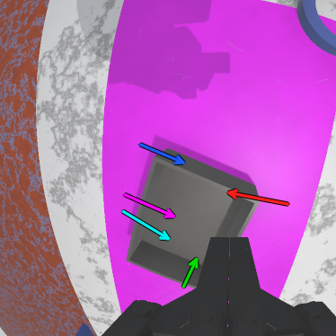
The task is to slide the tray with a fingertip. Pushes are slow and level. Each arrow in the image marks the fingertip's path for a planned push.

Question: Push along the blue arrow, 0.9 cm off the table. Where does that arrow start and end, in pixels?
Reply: From (140, 144) to (183, 162)

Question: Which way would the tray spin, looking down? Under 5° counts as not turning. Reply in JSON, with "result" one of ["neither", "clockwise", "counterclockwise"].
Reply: {"result": "clockwise"}
